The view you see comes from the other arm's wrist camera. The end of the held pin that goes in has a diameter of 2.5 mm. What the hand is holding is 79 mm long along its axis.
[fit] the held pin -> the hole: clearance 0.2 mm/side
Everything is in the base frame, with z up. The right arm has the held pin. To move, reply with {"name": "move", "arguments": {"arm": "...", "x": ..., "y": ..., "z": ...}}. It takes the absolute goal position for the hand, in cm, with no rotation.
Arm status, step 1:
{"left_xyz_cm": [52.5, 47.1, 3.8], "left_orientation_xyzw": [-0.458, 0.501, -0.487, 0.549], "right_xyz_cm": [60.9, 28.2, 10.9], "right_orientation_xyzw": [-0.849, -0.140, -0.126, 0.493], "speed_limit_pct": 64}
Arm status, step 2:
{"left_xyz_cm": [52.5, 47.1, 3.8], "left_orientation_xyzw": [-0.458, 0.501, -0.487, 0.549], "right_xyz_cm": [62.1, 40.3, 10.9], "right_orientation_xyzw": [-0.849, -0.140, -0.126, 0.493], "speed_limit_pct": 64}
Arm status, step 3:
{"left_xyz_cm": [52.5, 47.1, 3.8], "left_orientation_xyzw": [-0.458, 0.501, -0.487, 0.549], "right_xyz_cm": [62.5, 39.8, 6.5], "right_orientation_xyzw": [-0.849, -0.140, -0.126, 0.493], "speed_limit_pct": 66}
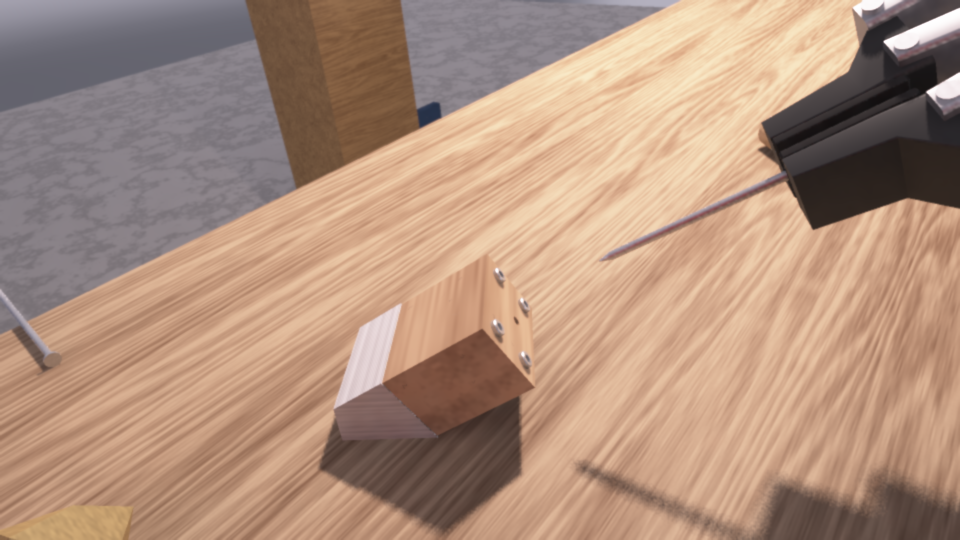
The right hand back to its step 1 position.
{"name": "move", "arguments": {"arm": "right", "x": 60.9, "y": 28.2, "z": 10.9}}
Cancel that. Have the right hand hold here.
{"name": "move", "arguments": {"arm": "right", "x": 62.5, "y": 39.8, "z": 6.5}}
